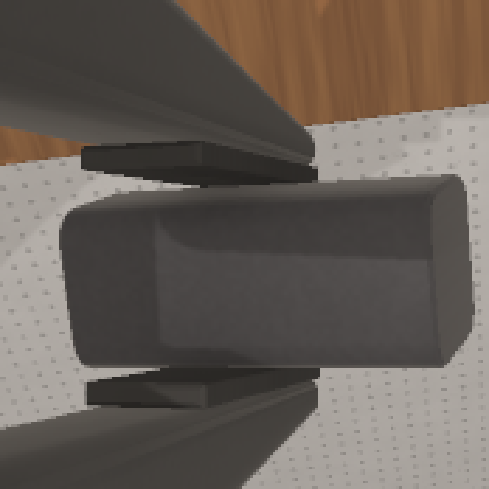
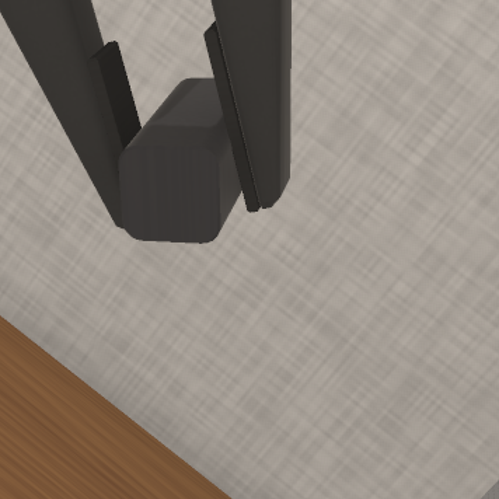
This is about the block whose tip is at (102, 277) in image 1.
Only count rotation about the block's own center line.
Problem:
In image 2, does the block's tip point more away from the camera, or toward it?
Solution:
toward
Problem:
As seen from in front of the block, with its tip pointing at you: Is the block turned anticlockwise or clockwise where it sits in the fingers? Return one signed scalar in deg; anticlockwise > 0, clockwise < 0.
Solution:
-13
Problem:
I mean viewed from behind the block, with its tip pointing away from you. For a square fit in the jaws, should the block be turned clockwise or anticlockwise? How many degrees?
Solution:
13° clockwise
